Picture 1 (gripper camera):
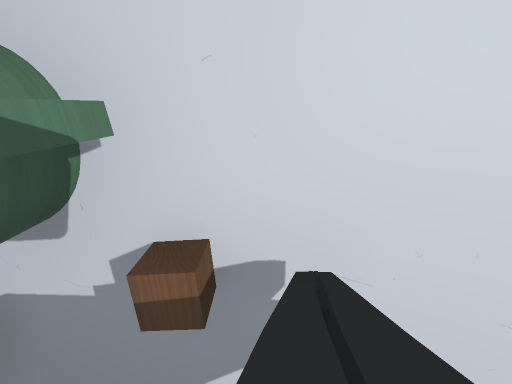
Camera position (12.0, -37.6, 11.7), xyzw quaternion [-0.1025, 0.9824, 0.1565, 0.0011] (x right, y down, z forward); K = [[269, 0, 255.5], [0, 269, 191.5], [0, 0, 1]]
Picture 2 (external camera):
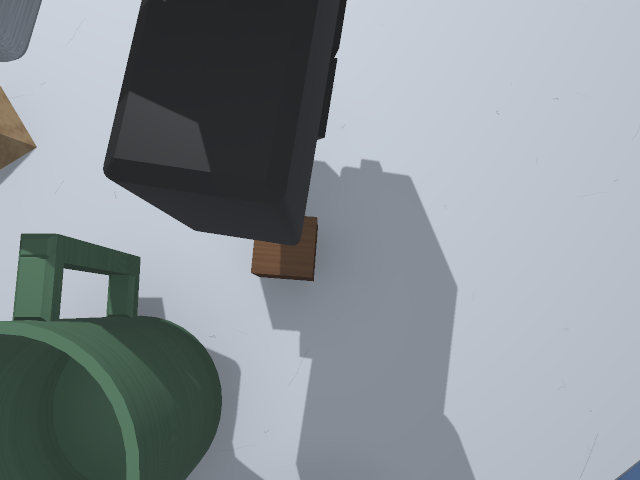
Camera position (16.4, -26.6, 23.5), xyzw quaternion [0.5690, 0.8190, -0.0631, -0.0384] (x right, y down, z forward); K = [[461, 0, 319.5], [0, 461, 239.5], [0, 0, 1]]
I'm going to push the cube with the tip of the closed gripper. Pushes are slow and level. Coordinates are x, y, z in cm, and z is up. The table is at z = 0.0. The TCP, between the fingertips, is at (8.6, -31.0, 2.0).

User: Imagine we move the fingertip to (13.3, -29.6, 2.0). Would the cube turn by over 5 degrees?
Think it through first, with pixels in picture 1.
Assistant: The push goes from (312, 284) to (197, 289).
In picture 1, it goes mostly left.
The center of mass is at (177, 282). Projected to the push's height, it's at (172, 290).
The push's line passes through the center of mass.
Pushing left, through the center of mass, slides it with almost no turn.
Answer: No.

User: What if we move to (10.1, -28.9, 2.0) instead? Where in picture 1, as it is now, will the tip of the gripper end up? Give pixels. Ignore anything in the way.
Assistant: (266, 316)

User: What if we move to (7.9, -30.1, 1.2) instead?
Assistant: (318, 291)

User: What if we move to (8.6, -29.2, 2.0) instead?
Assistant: (301, 317)

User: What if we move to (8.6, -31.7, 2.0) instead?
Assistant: (317, 269)

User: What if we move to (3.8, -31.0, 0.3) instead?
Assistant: (401, 281)
